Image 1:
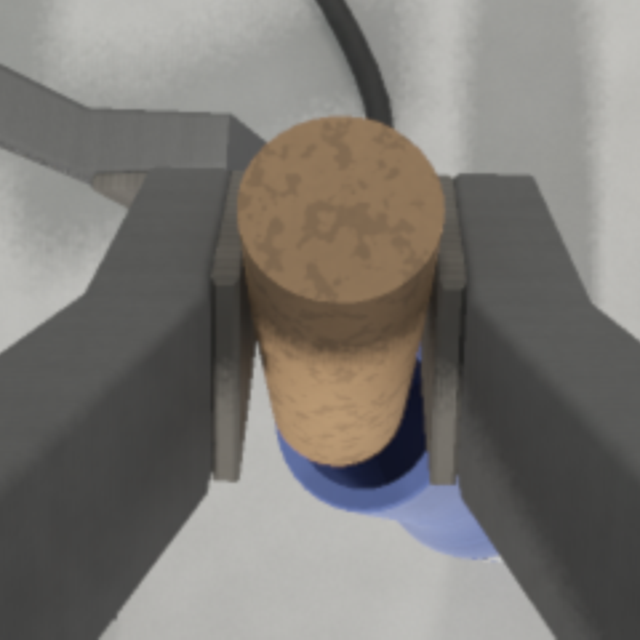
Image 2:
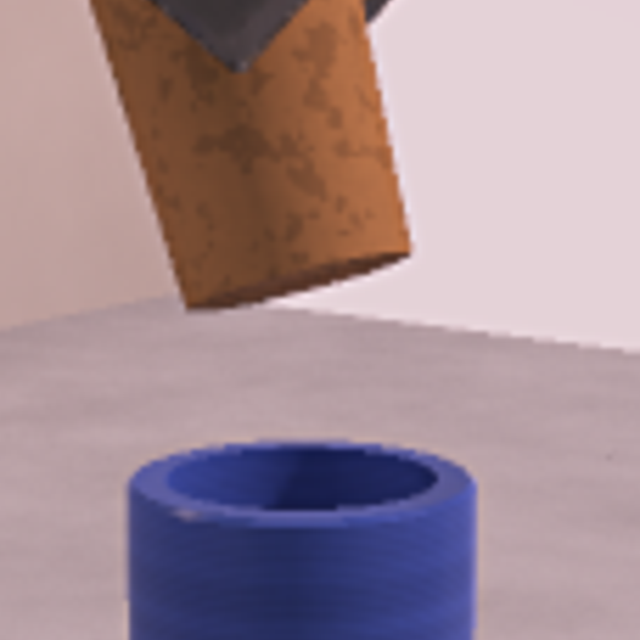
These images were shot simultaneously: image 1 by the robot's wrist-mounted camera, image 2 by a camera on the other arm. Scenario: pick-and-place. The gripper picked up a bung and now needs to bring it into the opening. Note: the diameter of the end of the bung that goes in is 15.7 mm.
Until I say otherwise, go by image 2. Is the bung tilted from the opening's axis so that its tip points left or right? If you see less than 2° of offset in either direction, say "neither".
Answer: right
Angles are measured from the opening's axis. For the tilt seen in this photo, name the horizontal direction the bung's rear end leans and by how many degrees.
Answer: Left, 14°
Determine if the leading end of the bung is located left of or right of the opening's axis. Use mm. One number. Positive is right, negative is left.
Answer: 0
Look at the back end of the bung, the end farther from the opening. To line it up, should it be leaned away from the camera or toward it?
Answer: Toward it
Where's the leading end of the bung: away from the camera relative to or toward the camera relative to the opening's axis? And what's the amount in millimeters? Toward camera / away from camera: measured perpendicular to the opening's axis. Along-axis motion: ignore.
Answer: 0 mm
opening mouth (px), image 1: [364, 410]
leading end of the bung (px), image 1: [337, 397]
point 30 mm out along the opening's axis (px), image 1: [289, 375]
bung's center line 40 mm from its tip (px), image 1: [340, 211]
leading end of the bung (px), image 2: [299, 282]
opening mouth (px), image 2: [301, 477]
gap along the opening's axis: 12 mm
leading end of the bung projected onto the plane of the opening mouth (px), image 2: [300, 477]
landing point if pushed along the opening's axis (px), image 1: [363, 410]
